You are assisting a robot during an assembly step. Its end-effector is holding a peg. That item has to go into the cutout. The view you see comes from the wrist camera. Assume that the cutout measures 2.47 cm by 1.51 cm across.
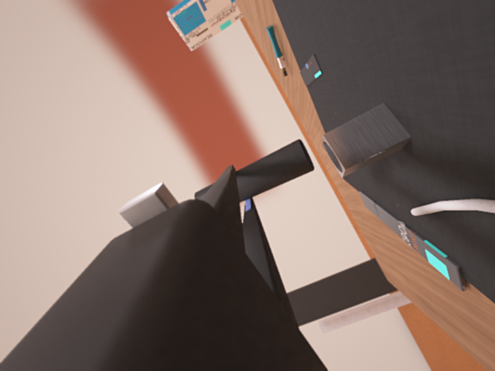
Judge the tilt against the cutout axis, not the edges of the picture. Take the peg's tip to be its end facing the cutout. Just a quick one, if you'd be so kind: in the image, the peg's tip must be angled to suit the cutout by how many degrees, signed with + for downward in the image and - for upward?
-2°

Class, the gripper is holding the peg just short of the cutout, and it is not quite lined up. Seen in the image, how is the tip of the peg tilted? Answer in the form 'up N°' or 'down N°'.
down 2°

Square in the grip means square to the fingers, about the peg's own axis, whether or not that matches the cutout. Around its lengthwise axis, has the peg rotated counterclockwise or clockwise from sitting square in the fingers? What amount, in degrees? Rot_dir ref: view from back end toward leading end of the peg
19° counterclockwise

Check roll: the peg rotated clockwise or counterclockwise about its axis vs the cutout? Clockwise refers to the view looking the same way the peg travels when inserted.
Clockwise

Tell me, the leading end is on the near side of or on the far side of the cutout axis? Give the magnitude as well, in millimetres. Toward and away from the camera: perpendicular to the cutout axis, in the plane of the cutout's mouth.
Hard to tell from this view: probably between 1.0 mm to the near side and 11.0 mm to the far side. I'd look again from closer, or from another side.

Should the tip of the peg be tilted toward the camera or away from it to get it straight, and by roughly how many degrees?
Away from the camera, 14°

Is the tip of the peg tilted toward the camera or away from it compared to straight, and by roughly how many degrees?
Toward the camera, 14°
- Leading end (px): (307, 154)
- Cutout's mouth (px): (332, 156)
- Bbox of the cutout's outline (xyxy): [323, 141, 342, 172]
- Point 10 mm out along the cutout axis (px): (318, 163)
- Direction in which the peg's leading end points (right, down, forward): [0.83, -0.39, -0.40]
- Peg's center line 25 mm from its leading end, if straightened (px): (275, 170)
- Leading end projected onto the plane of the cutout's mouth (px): (325, 145)
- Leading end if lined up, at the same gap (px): (314, 165)
